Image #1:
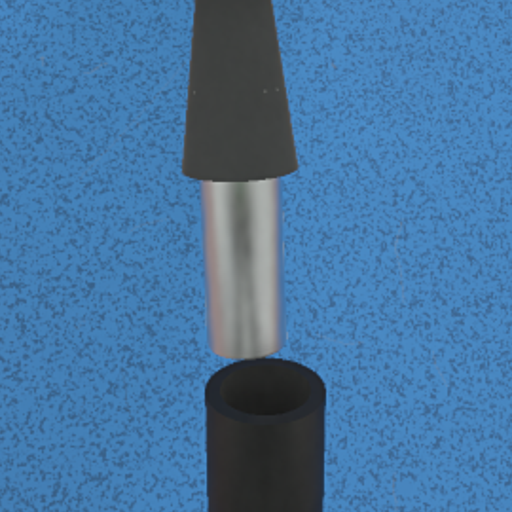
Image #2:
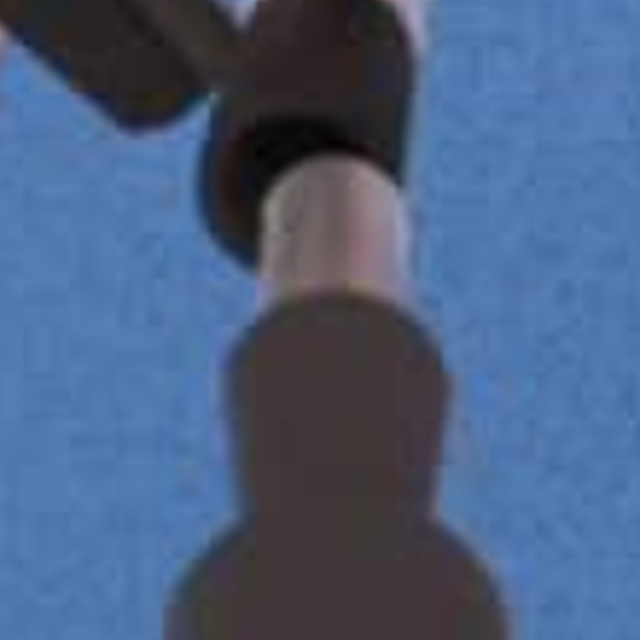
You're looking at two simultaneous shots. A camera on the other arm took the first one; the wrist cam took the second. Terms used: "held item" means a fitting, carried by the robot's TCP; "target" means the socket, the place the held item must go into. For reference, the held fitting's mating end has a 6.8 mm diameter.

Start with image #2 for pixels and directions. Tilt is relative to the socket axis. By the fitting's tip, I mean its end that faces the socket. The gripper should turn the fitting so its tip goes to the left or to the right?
So the tip goes to the right.
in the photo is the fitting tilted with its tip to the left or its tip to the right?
left
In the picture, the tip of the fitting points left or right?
left
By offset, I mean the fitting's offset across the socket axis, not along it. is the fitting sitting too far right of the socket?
yes
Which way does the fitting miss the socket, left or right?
right
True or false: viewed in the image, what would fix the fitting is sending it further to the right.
False
